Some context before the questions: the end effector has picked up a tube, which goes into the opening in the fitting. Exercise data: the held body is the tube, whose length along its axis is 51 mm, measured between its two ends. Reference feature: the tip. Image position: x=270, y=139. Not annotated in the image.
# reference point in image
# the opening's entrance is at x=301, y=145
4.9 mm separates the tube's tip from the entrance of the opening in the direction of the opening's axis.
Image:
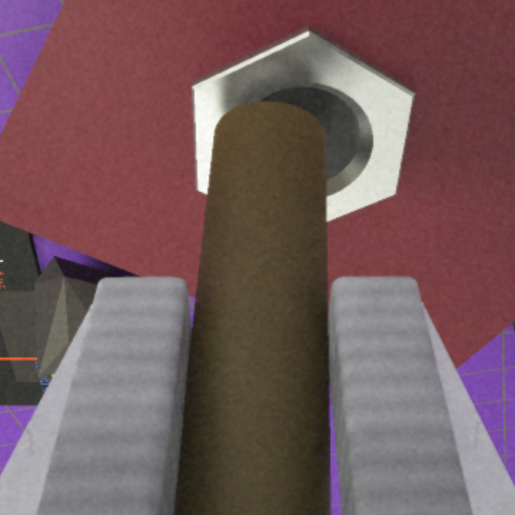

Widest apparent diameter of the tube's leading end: 112 px
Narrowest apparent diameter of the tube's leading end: 70 px
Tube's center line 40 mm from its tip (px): x=254, y=466
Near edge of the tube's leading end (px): x=266, y=101
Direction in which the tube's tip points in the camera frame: [0.00, -0.80, 0.59]
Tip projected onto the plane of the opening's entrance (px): x=269, y=118

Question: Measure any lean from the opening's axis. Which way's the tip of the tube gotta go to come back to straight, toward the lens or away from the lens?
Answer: Away

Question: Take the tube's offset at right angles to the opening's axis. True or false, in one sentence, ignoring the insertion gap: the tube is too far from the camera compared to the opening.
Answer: False, it is not too far from the camera.
